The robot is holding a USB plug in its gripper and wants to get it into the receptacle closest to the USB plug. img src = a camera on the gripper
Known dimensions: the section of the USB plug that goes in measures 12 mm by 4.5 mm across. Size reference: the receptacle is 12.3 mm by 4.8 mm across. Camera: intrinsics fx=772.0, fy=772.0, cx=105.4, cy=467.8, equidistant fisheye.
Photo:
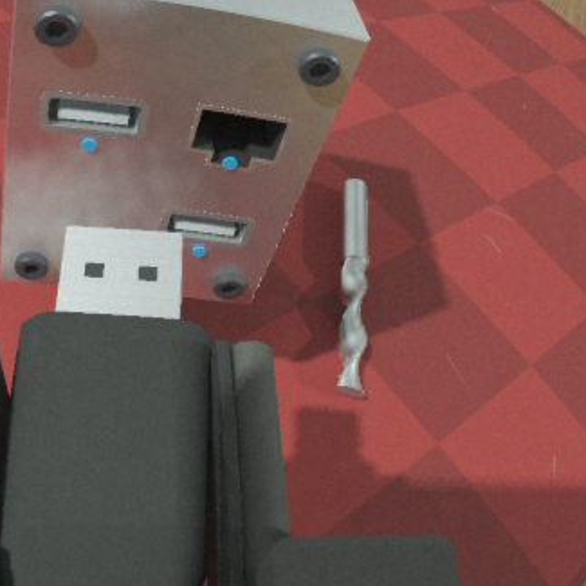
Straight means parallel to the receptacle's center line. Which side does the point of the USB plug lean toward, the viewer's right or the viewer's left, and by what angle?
The viewer's right, 4°

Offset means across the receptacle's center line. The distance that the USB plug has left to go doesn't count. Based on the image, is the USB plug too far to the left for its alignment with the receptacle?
No

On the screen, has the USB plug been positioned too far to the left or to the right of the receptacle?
It has been positioned too far to the right.

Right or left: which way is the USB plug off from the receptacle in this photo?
It's off to the right.

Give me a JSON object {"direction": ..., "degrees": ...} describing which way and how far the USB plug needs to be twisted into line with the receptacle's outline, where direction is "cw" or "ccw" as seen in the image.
{"direction": "cw", "degrees": 8}

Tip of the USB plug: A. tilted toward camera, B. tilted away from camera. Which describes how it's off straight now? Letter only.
A

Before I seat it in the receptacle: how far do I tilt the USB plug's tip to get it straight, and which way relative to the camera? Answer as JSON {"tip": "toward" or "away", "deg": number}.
{"tip": "away", "deg": 5}

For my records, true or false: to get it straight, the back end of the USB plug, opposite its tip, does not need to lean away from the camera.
True

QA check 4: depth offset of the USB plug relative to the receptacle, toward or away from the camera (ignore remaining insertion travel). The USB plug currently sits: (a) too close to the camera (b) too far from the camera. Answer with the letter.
a
